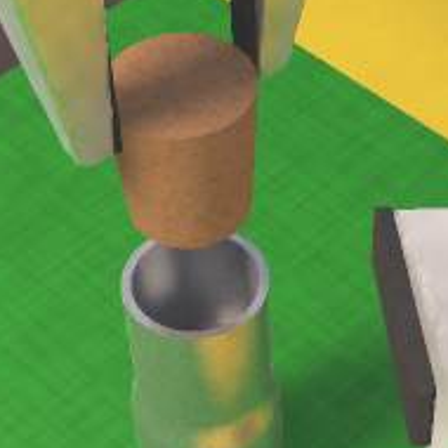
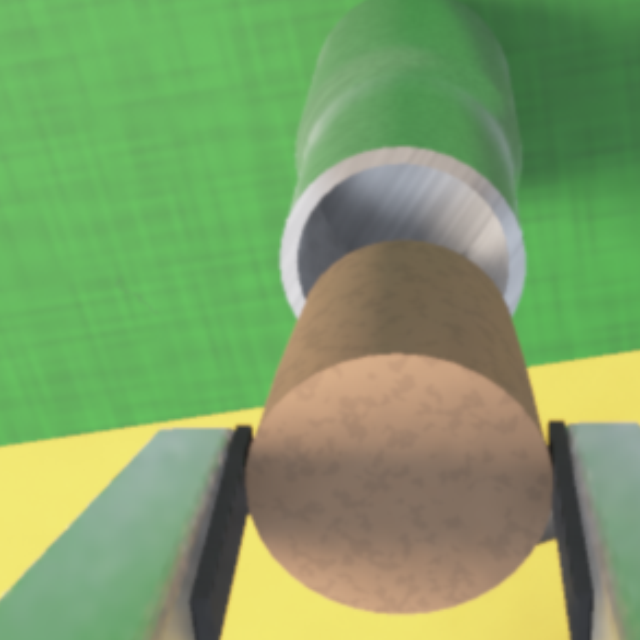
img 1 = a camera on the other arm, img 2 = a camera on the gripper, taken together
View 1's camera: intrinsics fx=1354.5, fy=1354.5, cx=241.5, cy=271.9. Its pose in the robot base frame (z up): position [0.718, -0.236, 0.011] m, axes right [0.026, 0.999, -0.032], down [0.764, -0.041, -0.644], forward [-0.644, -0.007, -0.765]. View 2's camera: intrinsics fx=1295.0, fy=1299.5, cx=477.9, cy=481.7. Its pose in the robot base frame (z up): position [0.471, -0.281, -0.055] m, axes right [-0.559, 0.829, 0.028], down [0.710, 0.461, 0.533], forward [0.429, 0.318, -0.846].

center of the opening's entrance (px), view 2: (403, 267)
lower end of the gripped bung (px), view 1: (190, 202)
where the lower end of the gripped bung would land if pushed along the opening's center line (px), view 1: (196, 276)
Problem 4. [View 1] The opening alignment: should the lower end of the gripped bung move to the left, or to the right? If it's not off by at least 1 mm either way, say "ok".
ok
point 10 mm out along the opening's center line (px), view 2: (401, 299)
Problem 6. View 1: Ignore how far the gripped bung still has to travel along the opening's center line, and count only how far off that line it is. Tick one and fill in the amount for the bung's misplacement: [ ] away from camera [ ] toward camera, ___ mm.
Away from camera, 1.0 mm
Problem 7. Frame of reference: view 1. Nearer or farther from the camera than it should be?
farther
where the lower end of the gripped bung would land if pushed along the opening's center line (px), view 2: (409, 262)
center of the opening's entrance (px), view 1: (195, 280)
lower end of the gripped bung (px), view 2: (406, 342)
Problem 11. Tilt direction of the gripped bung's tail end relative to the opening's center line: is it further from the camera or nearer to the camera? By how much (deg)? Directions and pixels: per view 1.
0°
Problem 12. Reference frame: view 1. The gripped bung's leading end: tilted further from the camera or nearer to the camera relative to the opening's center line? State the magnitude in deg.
0°
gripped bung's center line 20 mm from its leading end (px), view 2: (402, 428)
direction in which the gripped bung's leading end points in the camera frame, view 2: [-0.03, -0.53, 0.85]
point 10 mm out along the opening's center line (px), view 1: (192, 250)
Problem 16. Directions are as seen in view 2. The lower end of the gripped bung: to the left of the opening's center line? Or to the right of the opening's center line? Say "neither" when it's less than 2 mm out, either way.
neither
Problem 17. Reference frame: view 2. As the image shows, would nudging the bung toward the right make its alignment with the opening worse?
Yes
